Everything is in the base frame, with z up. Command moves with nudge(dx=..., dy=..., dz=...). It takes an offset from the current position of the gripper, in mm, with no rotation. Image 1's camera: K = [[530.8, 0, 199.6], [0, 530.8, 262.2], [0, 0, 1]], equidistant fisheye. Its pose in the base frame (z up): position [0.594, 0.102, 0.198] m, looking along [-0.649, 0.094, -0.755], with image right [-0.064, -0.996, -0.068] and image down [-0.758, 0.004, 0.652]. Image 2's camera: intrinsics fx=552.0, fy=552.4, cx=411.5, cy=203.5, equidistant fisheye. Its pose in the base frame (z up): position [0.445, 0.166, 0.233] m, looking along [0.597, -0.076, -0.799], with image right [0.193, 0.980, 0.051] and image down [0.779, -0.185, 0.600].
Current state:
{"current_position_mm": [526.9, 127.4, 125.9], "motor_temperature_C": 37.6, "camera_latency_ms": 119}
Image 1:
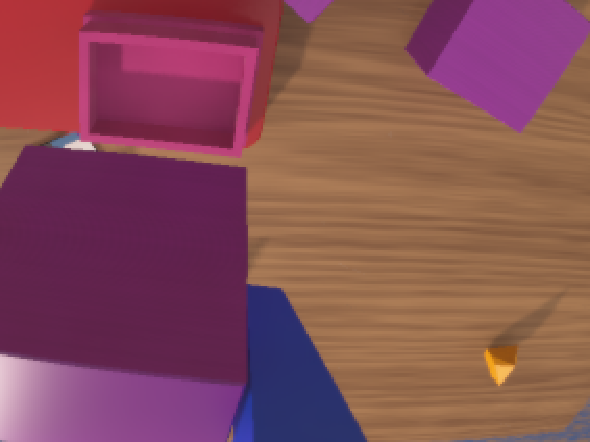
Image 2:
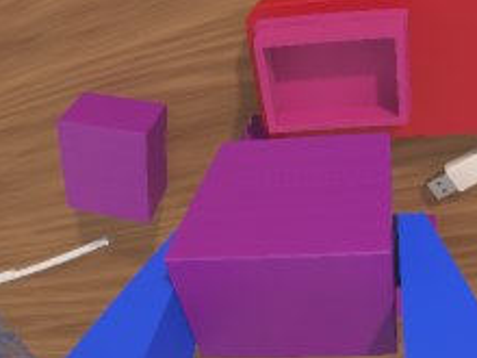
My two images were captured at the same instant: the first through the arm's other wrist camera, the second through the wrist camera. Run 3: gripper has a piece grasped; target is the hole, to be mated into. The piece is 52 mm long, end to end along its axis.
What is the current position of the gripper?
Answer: [526.9, 127.4, 125.9]
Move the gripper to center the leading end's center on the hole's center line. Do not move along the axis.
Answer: nudge(dx=-0.7, dy=1.8, dz=0.0)
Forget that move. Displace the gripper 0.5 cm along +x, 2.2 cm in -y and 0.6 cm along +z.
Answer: nudge(dx=5.0, dy=-22.0, dz=6.0)
